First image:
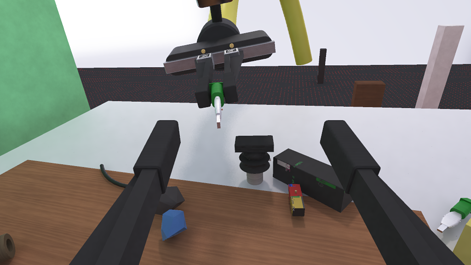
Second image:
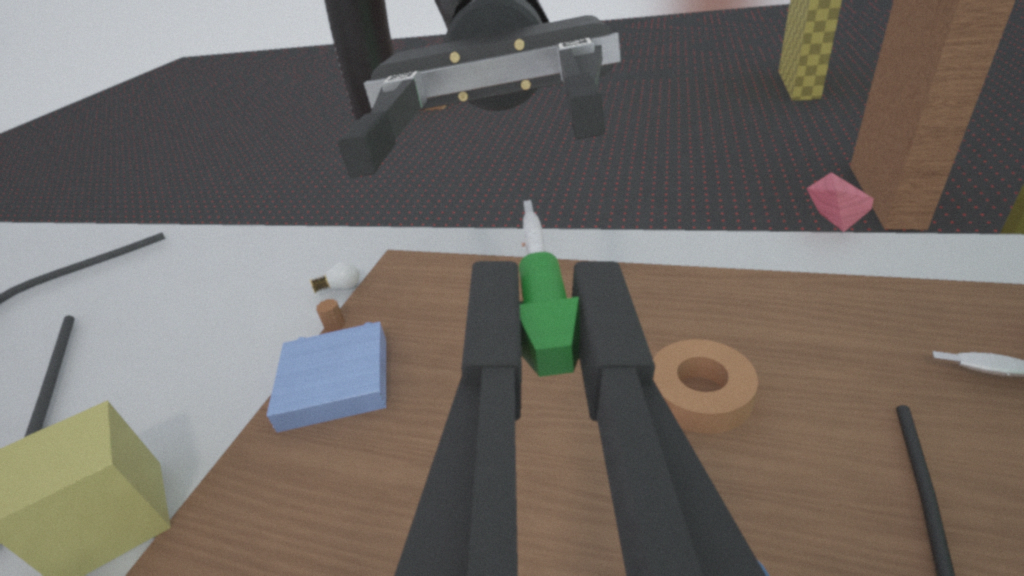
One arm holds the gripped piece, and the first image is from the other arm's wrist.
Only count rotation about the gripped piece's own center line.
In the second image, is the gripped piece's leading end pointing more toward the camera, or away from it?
away

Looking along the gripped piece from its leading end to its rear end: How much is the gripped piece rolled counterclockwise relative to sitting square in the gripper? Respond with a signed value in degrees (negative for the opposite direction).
-8

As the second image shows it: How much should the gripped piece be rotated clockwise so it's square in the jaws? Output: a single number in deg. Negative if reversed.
+8
